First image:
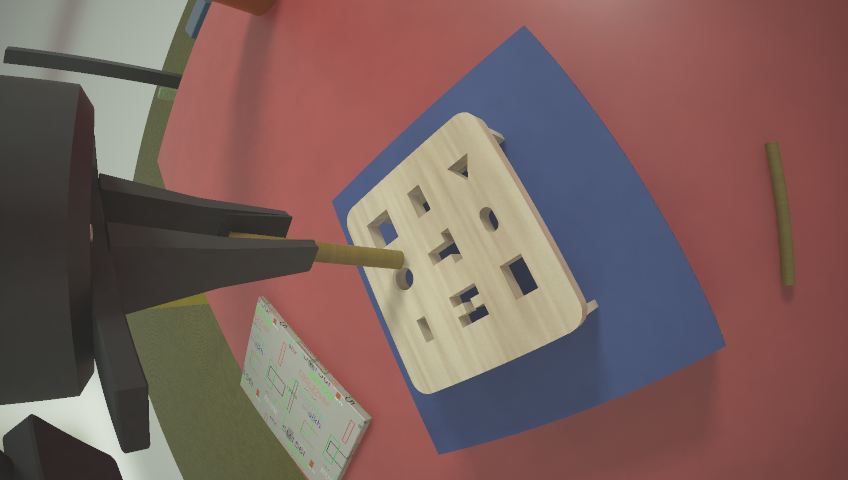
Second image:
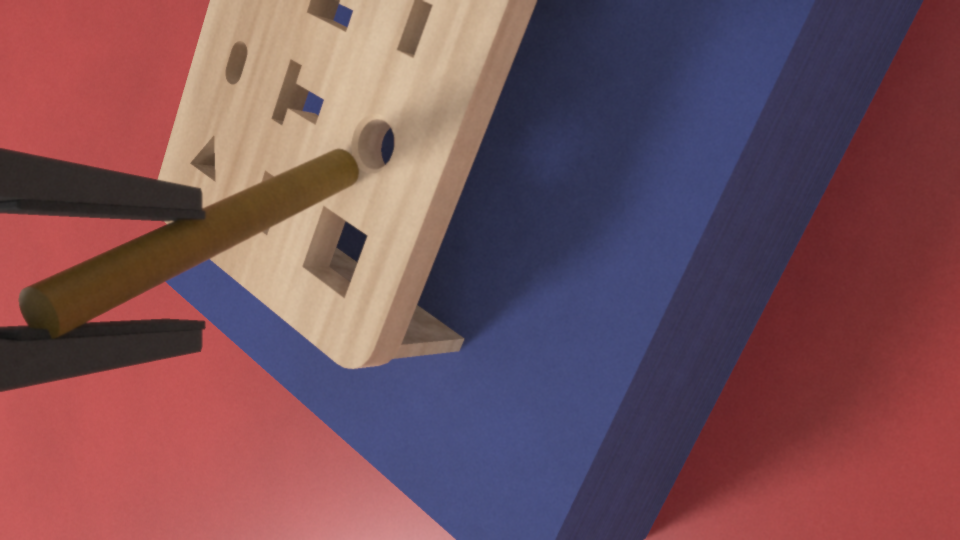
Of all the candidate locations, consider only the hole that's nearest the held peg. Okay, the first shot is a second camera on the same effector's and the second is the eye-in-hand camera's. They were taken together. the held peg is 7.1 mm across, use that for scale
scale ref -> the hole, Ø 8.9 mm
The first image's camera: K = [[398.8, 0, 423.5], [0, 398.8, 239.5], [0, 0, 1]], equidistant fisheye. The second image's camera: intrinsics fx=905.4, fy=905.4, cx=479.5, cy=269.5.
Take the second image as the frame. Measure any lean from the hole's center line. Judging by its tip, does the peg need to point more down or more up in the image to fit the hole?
down
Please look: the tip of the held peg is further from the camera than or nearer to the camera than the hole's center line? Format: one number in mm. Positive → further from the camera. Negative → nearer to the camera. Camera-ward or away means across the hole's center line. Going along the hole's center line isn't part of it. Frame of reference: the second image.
5.2
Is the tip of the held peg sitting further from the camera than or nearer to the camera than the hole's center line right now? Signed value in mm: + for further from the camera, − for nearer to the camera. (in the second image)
5.2
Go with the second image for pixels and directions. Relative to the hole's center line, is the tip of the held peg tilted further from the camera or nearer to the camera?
Further
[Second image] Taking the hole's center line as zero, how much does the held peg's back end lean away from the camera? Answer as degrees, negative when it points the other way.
-11
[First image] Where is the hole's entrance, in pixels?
(402, 278)
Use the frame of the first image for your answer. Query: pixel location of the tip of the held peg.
(399, 260)
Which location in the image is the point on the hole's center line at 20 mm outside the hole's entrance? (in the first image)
(365, 283)
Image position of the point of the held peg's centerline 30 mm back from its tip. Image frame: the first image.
(323, 252)
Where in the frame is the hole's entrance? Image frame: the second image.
(372, 143)
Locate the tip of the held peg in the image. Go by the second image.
(342, 168)
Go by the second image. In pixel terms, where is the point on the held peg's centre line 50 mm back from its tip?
(124, 272)
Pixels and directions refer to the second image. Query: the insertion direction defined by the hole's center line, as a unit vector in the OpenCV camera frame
[0.60, 0.00, 0.80]
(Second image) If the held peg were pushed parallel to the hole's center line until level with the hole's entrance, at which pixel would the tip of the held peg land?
(348, 168)
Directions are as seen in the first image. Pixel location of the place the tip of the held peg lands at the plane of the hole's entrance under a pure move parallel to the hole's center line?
(402, 259)
